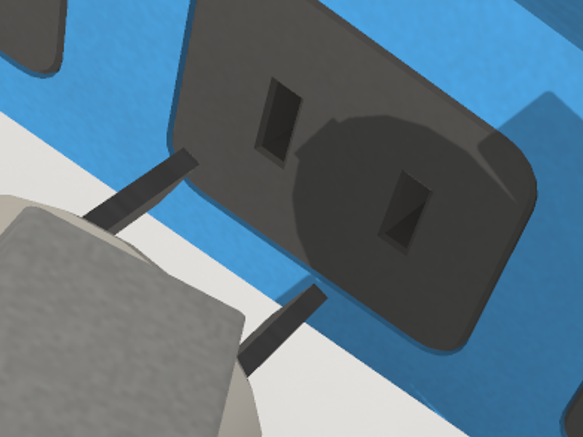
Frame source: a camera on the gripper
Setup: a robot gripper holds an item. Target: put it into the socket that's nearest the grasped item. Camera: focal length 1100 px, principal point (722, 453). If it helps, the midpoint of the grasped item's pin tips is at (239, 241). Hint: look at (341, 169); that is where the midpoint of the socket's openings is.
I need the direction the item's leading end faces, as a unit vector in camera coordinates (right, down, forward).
[0.27, -0.63, 0.73]
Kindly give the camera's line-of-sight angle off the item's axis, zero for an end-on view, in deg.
49
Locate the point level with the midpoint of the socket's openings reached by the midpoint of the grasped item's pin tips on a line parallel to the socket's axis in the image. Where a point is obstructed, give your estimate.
(342, 171)
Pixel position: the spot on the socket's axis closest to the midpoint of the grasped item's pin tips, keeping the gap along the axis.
(239, 239)
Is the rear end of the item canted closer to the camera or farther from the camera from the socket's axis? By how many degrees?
2 deg closer
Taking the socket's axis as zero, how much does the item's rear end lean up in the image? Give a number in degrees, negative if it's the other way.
-4
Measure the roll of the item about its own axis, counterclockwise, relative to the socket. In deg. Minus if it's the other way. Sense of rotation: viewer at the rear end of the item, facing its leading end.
-22
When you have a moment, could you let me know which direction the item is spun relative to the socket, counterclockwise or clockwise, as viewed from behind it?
Clockwise
